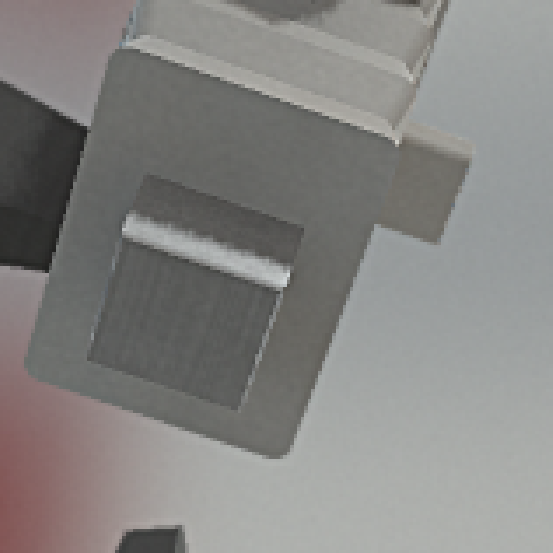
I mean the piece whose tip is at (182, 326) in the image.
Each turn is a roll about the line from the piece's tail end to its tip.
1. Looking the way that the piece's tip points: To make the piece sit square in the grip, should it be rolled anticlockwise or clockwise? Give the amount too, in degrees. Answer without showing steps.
4° anticlockwise
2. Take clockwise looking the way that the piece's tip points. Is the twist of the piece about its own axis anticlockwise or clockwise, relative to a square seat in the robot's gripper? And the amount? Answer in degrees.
4° clockwise
